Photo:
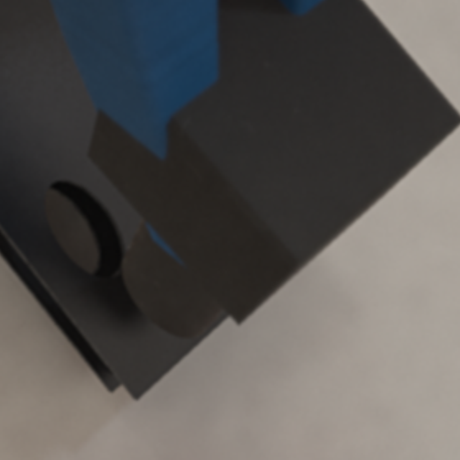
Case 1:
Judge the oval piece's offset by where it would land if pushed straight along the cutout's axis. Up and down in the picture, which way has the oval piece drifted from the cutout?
Down

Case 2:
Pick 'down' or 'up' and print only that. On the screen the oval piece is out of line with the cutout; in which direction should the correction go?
up

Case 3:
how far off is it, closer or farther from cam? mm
farther, 14 mm

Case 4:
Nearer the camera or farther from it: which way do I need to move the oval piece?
Nearer the camera.

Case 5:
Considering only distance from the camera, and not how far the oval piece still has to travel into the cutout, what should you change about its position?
Move it closer to the camera

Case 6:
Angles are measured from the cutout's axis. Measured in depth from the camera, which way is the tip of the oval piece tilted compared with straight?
Away from the camera

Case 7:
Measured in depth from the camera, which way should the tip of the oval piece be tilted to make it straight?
Toward the camera

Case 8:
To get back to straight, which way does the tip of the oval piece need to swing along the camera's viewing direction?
Toward the camera

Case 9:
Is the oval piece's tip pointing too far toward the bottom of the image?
Yes

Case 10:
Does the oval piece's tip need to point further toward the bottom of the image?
No
